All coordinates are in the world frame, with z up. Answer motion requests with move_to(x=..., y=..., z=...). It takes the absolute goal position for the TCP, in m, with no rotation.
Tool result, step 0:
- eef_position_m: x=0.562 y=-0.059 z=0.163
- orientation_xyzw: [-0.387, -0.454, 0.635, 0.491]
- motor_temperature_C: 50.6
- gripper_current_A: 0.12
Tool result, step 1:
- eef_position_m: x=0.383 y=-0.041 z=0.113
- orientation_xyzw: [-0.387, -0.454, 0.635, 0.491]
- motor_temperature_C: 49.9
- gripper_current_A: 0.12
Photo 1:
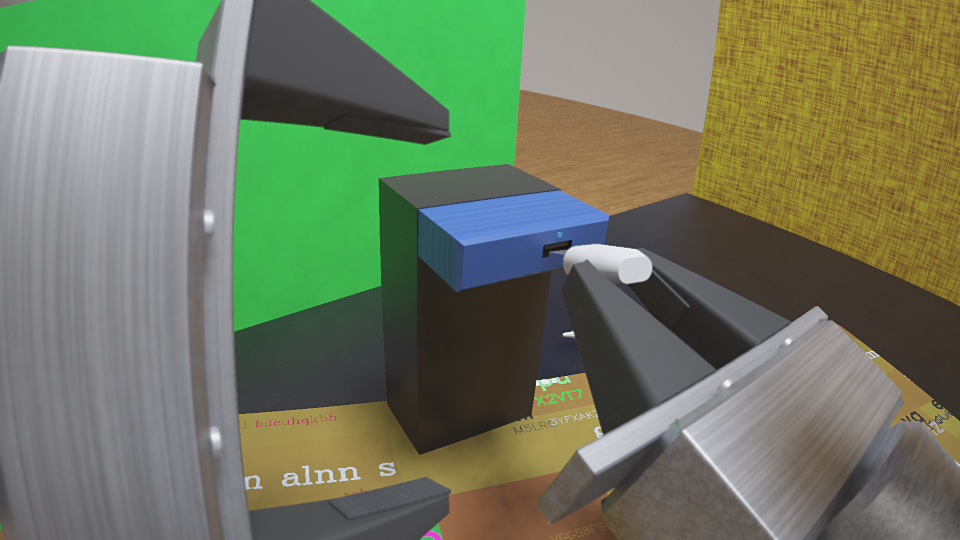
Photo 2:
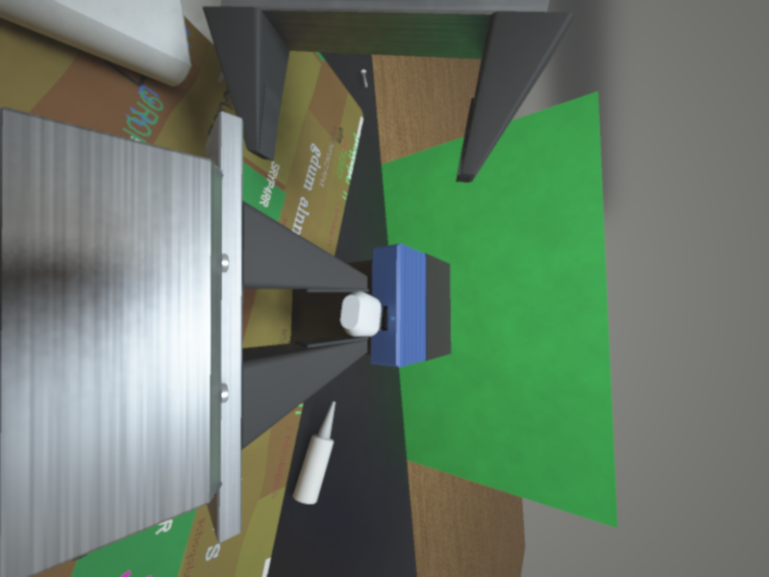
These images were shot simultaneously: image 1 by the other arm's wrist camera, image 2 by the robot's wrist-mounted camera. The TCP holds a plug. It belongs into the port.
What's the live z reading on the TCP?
0.113
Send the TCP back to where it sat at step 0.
move_to(x=0.562, y=-0.059, z=0.163)
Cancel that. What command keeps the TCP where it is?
move_to(x=0.383, y=-0.041, z=0.113)
